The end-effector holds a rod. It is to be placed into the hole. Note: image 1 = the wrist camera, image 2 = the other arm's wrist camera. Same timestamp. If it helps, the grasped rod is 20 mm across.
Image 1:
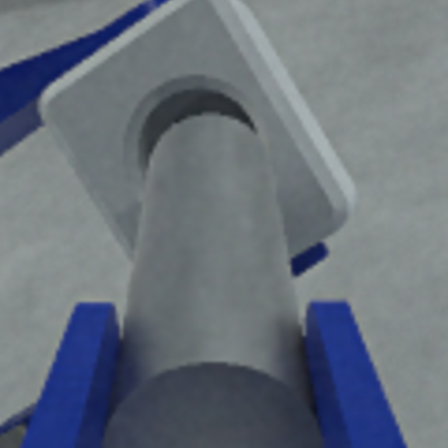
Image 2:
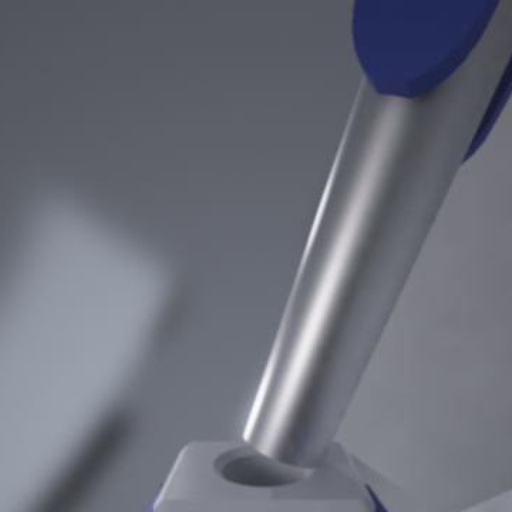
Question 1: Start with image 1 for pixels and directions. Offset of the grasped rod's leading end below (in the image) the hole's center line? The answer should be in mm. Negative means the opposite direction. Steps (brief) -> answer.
Tip at (210,175), hole at (195,153)
Gap along the axis ≈ 3.7 mm
Pushed straight in, it lands at (214,174)
Its miss has a component of 20.7 px toward the bottom of the picture
Scale that way ≈ 6.16 px/mm
Offset = 20.7 / 6.16 = 3.4 mm
Answer: 3.4
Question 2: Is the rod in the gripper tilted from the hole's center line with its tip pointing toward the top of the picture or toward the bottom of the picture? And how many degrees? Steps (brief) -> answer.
Tip at (210,175)
50 mm back along its center line: (211,317)
If it were straight, that would be at (120,200)
The difference has a component of 118.1 px toward the bottom of the picture
At about 8.75 px/mm, that's 118.1 / 8.75 = 13.5 mm
Its tail end leans asin(13.5 / 50) = 16° that way, so its tip points toward the top of the picture
Answer: Up, 16°
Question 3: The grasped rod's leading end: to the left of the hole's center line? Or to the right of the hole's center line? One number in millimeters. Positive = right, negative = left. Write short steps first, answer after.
Tip at (210,175), hole at (195,153)
Gap along the axis ≈ 3.7 mm
Pushed straight in, it lands at (214,174)
Its miss has a component of 19.2 px right
Scale that way ≈ 5.95 px/mm
Offset = 19.2 / 5.95 = 3.2 mm
Answer: 3.2
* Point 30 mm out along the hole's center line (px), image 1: (147,160)
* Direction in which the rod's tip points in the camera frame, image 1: [0.00, -0.47, 0.88]
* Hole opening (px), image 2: (264,463)
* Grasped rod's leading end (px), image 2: (283,447)
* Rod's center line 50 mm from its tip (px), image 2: (384,192)
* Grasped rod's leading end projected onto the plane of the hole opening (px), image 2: (283,461)
